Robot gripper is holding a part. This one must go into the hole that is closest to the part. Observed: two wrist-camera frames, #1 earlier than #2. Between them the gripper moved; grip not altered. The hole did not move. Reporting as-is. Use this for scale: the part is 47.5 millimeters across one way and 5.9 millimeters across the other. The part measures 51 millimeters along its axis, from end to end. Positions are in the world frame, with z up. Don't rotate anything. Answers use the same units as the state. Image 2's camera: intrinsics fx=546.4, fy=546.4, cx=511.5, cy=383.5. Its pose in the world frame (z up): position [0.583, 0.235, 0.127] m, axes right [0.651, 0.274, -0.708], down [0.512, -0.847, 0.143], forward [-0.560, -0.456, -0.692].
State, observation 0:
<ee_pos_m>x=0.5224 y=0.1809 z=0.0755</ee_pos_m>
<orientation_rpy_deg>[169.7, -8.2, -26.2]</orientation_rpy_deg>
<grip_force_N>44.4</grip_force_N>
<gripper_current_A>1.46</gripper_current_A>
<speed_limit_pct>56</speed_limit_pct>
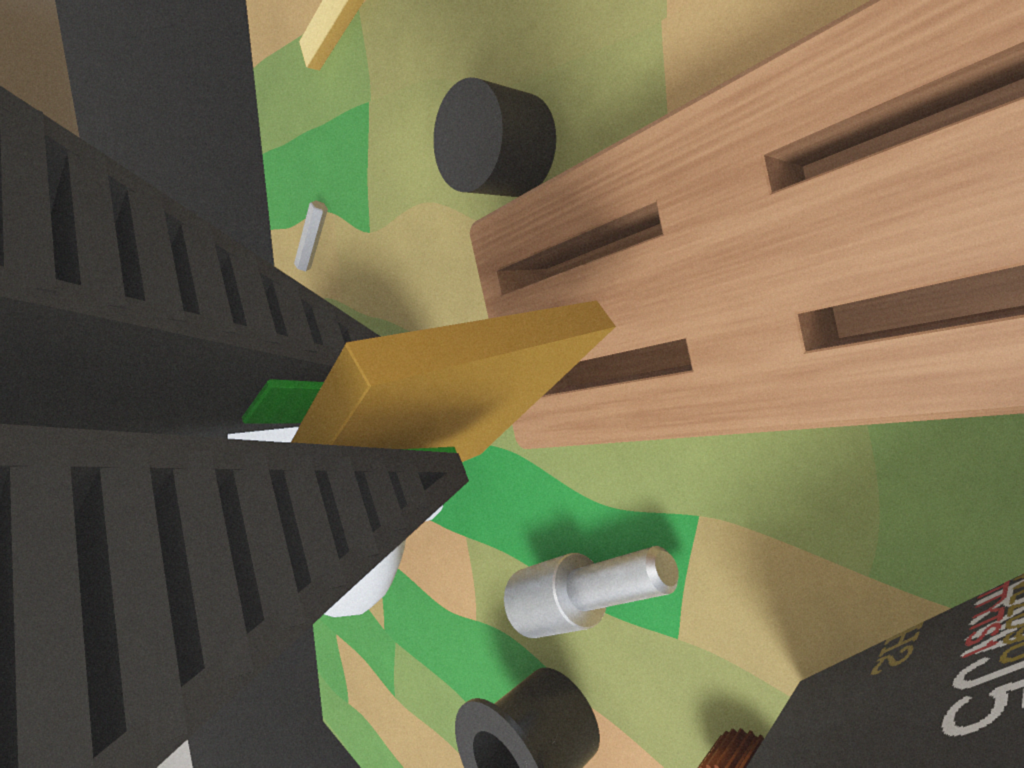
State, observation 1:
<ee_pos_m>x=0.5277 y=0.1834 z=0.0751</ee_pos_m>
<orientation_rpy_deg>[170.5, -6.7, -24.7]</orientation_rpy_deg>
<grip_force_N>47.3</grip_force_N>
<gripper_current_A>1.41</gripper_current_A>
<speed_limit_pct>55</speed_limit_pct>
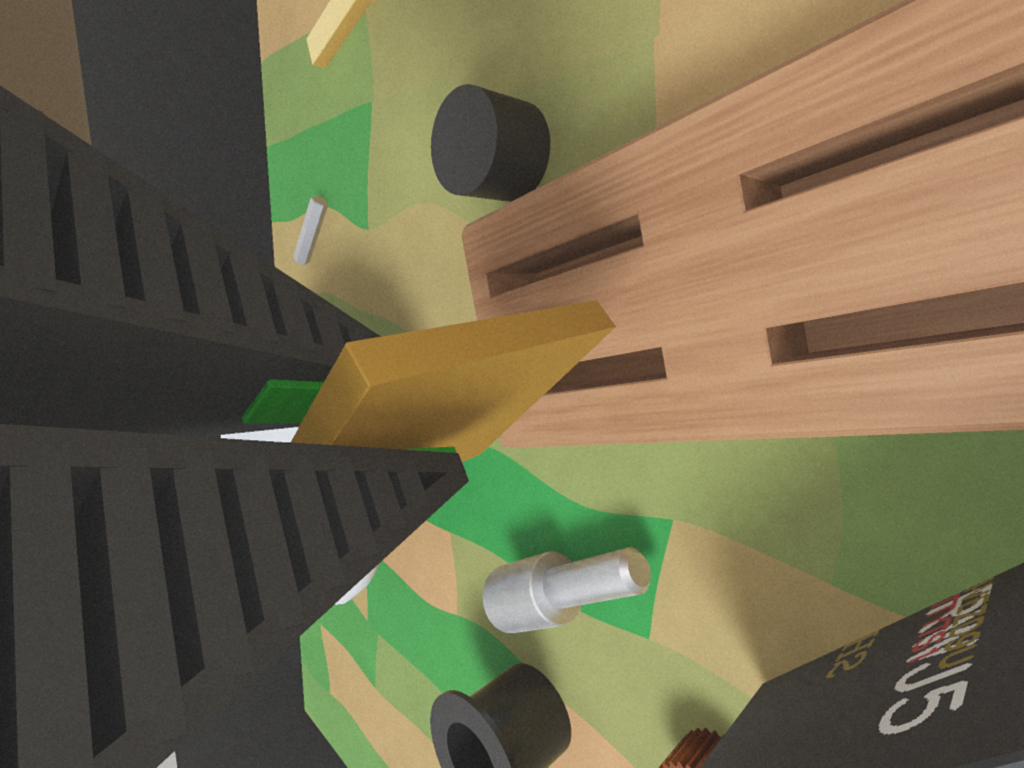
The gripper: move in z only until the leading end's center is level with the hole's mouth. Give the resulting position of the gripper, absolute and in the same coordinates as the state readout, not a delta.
x=0.5277 y=0.1834 z=0.0542
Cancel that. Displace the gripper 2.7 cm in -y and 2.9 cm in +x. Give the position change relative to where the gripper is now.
x=0.0290 y=-0.0270 z=0.0000
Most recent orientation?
[170.5, -6.7, -24.7]
